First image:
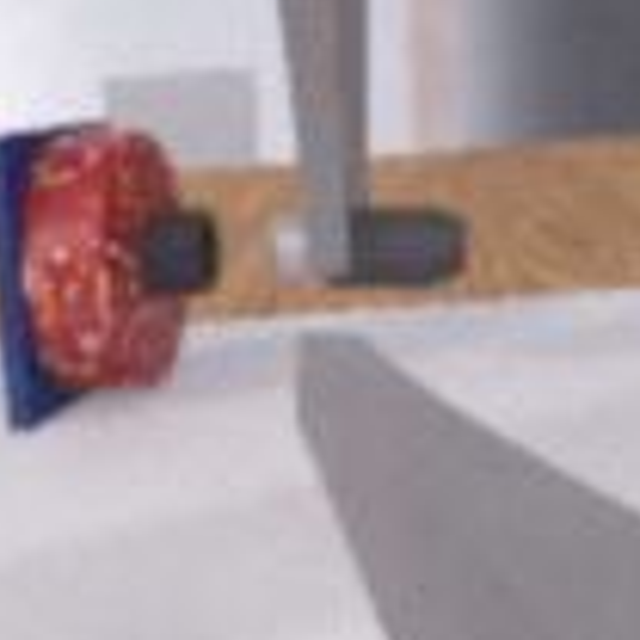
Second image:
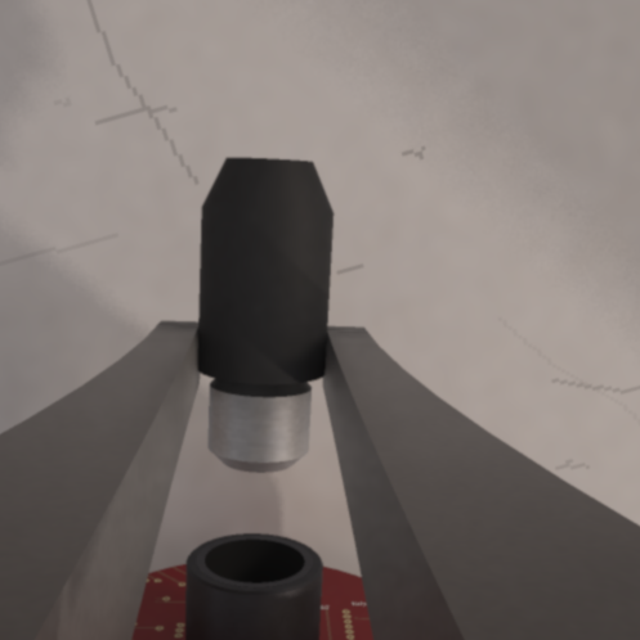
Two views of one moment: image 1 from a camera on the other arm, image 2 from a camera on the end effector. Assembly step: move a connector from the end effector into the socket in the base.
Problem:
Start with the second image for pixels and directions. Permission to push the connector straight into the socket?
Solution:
Yes. It's lined up and straight, so push it straight in.
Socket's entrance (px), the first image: (209, 251)
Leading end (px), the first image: (274, 248)
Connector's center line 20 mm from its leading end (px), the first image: (358, 247)
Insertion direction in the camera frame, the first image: [-0.95, 0.01, 0.31]
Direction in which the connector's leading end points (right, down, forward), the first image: [-0.95, -0.02, 0.32]
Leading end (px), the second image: (257, 461)
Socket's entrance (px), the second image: (254, 560)
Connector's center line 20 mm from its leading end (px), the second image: (263, 330)
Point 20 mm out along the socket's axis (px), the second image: (258, 436)
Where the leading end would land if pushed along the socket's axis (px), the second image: (254, 560)
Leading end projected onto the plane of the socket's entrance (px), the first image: (209, 251)
